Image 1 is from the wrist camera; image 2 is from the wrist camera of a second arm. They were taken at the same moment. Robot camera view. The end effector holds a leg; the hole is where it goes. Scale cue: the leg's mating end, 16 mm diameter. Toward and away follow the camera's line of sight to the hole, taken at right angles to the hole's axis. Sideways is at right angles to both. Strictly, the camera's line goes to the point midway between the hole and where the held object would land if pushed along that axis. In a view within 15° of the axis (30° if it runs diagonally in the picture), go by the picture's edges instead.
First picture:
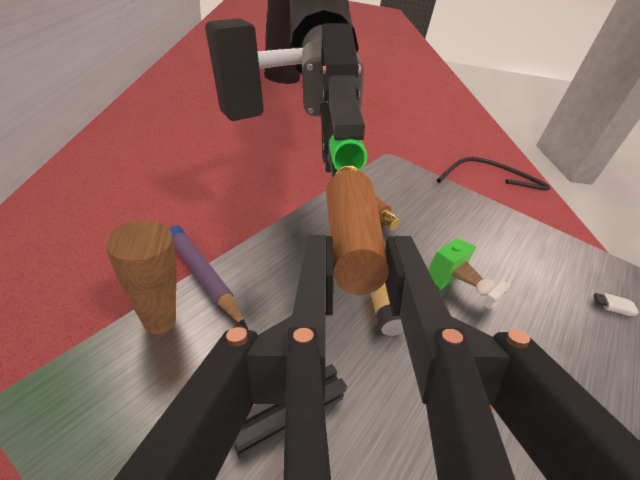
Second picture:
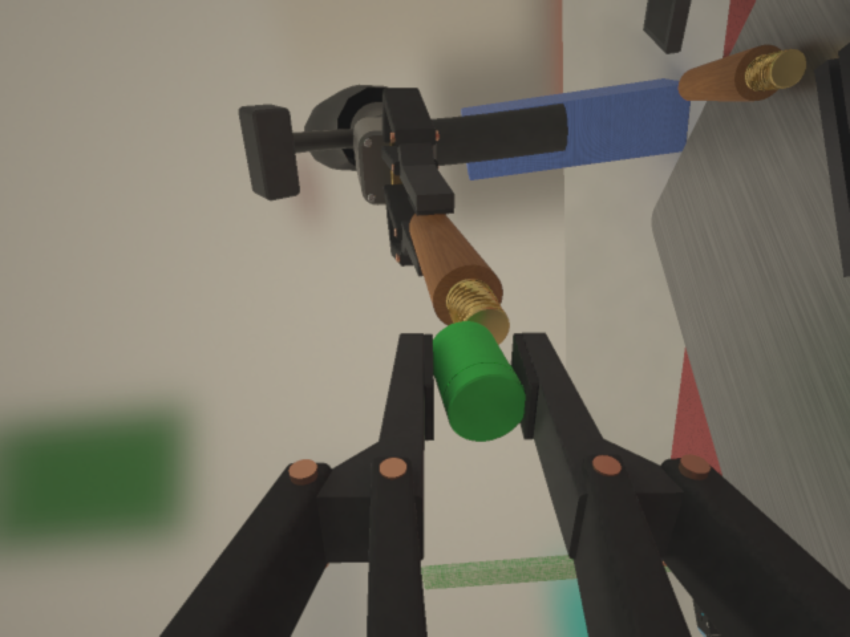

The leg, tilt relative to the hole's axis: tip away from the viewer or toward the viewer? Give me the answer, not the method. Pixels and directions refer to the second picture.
away
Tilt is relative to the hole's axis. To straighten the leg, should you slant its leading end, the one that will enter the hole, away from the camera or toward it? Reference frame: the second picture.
toward
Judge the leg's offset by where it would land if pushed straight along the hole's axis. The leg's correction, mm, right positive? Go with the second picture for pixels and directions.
-8.9 mm
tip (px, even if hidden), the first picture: (348, 179)
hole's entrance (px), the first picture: (349, 158)
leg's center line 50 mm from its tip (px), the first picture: (353, 218)
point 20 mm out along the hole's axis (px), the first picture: (354, 170)
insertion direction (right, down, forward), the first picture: [-0.06, -0.51, 0.86]
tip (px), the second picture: (485, 330)
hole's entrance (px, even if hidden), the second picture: (462, 351)
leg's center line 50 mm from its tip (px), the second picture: (449, 263)
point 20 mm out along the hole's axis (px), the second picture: (447, 320)
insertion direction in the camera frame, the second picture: [0.18, 0.45, -0.87]
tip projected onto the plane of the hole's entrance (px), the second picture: (493, 343)
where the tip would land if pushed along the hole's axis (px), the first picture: (346, 173)
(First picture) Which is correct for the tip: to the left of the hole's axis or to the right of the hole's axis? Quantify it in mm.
left, 4.4 mm
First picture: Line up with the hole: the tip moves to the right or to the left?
right
